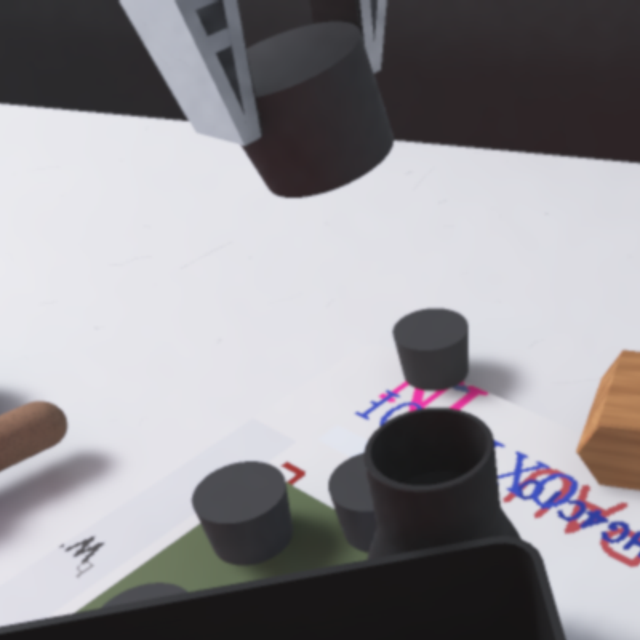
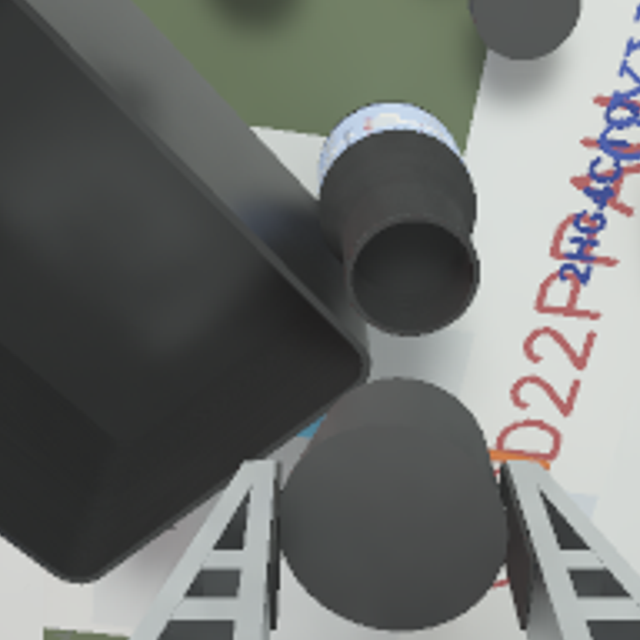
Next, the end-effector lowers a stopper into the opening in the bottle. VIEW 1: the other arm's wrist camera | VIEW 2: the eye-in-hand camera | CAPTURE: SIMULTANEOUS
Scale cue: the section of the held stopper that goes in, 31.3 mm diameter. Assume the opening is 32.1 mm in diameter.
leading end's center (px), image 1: [330, 160]
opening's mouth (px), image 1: [429, 446]
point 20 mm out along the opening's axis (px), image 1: [420, 388]
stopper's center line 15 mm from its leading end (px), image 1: [300, 97]
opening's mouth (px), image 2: [412, 277]
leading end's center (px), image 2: [400, 458]
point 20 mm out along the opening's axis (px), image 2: [420, 312]
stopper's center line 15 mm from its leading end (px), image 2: [394, 502]
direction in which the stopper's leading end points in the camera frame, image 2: [0.15, -0.25, 0.96]
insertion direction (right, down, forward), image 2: [0.00, -0.43, 0.90]
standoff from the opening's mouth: 87 mm
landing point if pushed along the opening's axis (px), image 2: [373, 254]
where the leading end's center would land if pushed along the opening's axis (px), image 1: [386, 461]
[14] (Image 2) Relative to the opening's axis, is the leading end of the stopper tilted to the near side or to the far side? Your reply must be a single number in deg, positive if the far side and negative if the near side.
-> 12
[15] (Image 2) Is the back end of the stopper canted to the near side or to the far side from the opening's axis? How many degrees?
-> 12 deg to the near side
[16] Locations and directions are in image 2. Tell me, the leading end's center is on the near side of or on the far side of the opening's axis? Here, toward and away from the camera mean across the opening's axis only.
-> near side
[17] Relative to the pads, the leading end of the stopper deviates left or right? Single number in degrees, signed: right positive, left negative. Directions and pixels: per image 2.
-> 9
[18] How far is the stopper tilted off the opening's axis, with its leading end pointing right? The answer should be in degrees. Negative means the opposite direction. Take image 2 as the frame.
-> 7
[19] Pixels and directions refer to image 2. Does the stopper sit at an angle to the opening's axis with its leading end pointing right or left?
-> right
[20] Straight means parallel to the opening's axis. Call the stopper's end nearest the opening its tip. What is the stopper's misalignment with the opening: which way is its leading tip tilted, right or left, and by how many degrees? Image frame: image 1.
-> Right, 14 degrees
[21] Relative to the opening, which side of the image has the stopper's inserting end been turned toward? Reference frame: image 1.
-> Right
